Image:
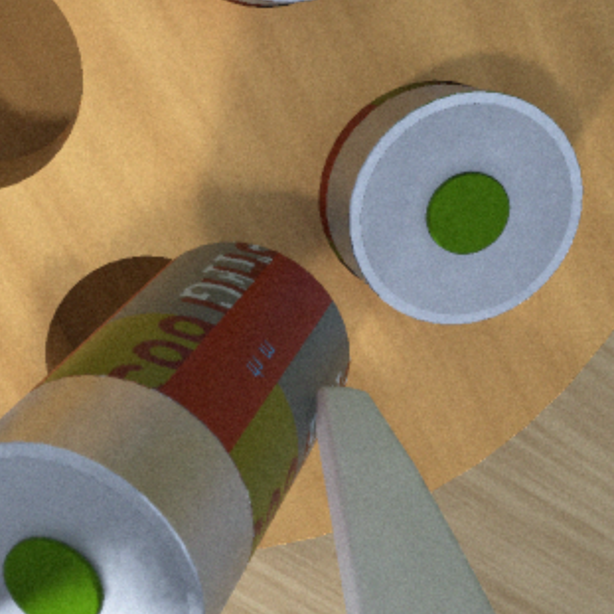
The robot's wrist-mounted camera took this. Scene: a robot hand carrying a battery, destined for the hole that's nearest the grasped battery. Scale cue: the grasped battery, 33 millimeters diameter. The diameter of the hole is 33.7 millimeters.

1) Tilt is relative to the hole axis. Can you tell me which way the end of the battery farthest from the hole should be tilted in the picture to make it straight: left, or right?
Right

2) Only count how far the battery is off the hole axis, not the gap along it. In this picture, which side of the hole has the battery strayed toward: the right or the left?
It has strayed toward the right.

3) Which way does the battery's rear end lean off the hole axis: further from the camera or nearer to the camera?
further

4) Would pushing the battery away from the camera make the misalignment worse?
No

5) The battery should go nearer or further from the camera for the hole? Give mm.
Further, 3 mm.

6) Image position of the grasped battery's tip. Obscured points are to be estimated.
[240, 346]

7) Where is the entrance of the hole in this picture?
[145, 355]

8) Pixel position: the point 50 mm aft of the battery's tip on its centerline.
[99, 525]

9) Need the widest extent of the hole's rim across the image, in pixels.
200 px

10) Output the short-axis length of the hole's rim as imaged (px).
191 px

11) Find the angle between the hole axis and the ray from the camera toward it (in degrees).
17 degrees

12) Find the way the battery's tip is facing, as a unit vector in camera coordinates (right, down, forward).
[0.42, -0.46, 0.78]

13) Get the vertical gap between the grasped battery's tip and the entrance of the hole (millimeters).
19 mm

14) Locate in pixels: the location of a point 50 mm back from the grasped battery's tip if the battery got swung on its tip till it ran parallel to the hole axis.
[301, 481]

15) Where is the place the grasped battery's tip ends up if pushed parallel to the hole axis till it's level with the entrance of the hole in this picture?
[226, 315]

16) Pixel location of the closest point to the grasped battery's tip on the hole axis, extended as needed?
[150, 390]
